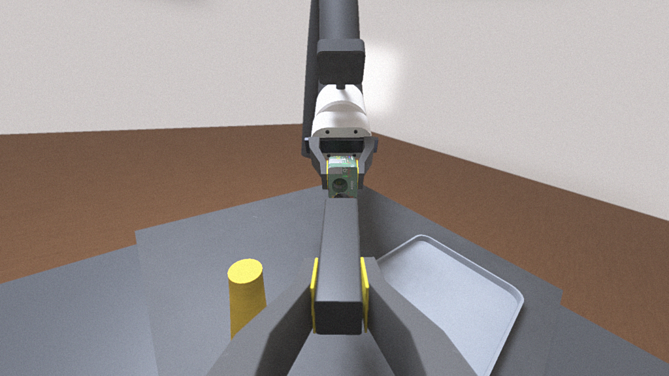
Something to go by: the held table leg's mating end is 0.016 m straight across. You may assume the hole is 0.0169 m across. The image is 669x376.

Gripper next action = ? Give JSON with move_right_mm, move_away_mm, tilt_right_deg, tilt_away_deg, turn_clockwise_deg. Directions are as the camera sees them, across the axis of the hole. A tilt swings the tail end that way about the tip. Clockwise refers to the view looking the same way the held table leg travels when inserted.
{"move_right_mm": -1.4, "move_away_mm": -1.0, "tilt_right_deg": 2, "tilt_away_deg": 0, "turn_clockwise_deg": 0}
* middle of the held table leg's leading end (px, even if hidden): x=341, y=200
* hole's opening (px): x=339, y=185
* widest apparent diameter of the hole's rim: 16 px
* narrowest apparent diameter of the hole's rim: 15 px
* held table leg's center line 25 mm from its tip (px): x=341, y=213
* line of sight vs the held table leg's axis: 25°
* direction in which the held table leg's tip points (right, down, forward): [0.02, -0.38, 0.92]

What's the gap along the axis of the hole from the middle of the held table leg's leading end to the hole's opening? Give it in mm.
Unclear at this size: probably 16 to 41 mm. A closer look would settle it.
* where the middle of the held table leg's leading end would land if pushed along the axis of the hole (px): x=341, y=186
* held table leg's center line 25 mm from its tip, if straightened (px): x=342, y=213
